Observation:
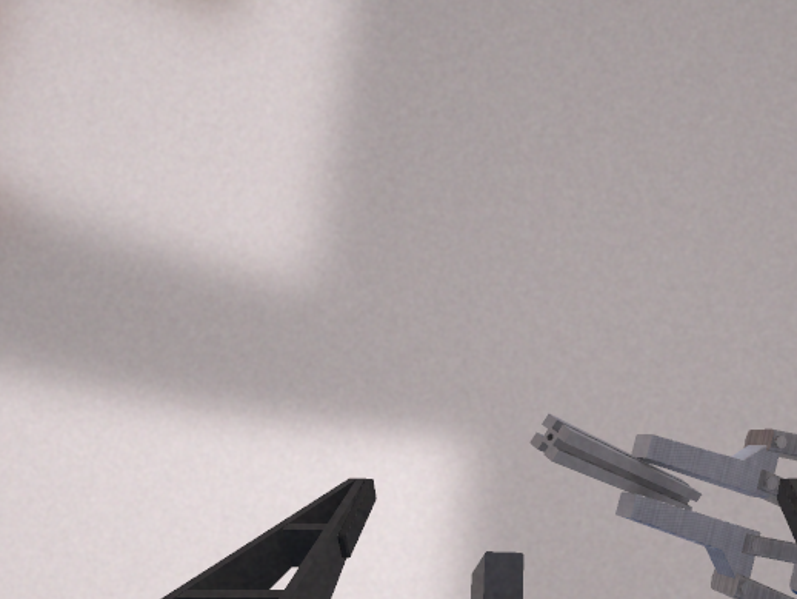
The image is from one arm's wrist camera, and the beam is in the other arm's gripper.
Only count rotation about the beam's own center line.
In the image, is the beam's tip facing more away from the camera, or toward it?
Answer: Toward
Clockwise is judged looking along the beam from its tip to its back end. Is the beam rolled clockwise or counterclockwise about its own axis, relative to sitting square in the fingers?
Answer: Clockwise
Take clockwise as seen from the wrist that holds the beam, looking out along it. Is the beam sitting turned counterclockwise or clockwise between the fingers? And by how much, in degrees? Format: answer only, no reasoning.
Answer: Counterclockwise, 22°
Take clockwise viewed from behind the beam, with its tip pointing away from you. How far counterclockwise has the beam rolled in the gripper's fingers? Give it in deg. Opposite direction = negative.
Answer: 22
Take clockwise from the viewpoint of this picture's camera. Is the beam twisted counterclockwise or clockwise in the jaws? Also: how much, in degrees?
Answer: Clockwise, 22°
